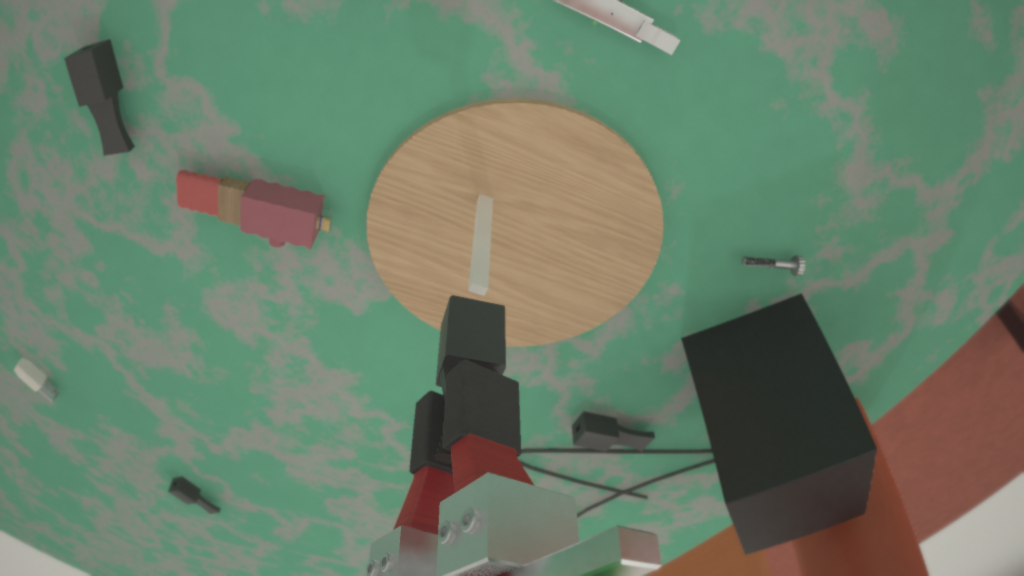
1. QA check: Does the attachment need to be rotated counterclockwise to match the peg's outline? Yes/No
No

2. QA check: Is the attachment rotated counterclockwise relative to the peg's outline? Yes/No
Yes

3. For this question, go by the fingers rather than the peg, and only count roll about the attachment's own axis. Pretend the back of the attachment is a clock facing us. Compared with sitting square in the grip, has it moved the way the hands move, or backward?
It has moved backward, 19°.

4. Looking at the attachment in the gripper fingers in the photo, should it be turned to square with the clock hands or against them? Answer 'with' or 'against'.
with

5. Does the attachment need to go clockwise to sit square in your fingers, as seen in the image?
Yes

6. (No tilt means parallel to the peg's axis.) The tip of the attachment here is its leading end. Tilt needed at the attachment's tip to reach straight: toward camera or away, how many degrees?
Away, 3°

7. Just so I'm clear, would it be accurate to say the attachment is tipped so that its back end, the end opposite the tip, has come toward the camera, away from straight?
No

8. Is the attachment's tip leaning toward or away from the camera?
It's leaning toward the camera.

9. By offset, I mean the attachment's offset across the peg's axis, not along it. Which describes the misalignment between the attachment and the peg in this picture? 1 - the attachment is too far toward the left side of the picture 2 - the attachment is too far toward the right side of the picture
1

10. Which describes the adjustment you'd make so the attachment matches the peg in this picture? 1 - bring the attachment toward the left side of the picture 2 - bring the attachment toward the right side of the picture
2

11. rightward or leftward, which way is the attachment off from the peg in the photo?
leftward
